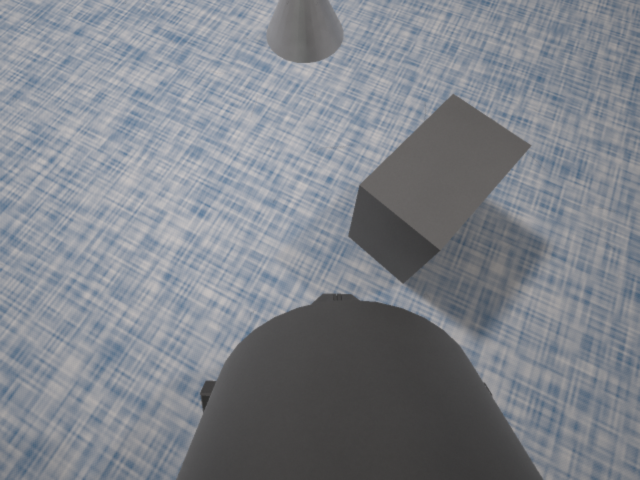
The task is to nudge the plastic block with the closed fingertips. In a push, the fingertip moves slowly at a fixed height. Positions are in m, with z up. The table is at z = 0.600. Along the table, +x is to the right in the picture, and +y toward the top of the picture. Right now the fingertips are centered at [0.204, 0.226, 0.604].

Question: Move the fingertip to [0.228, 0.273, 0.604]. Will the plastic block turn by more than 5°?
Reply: Yes.

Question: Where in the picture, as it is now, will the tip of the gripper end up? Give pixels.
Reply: [379, 212]

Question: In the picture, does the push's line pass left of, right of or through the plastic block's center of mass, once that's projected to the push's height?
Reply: Left of it

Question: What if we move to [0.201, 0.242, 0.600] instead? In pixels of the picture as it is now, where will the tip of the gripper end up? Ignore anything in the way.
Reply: [329, 269]

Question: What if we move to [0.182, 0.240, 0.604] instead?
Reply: [292, 272]
